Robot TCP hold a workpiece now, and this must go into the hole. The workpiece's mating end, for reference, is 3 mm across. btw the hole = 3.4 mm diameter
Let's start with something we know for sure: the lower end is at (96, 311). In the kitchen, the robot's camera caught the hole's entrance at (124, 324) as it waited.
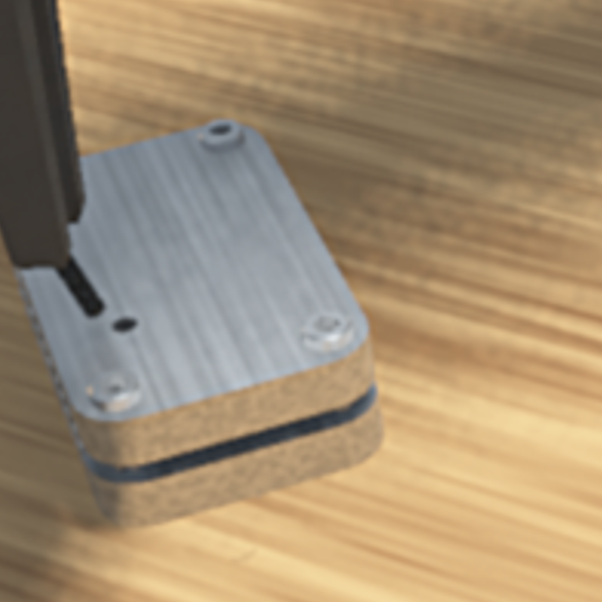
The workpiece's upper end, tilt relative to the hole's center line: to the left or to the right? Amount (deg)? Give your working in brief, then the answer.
Lower end at (96, 311)
10 mm back along its center line: (58, 254)
If it were straight, that would be at (80, 246)
The difference has a component of 23.7 px to the left
At about 8.21 px/mm, that's 23.7 / 8.21 = 2.9 mm
Its upper end leans asin(2.9 / 10) = 17° that way, so its lower end points to the right
Answer: 17 deg left
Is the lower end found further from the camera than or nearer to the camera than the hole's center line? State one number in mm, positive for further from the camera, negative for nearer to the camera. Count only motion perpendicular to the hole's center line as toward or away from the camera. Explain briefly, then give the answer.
Lower end at (96, 311), hole at (124, 324)
Gap along the axis ≈ 3.6 mm
Pushed straight in, it lands at (101, 334)
Its miss has a component of 4.0 px nearer to the camera
Scale that way ≈ 4.42 px/mm
Offset = 4.0 / 4.42 = 0.9 mm
Answer: -0.9
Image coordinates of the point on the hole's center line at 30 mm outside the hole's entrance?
(77, 124)
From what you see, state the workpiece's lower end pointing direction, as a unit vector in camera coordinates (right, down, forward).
[0.32, 0.66, 0.67]
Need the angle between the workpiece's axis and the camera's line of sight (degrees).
57
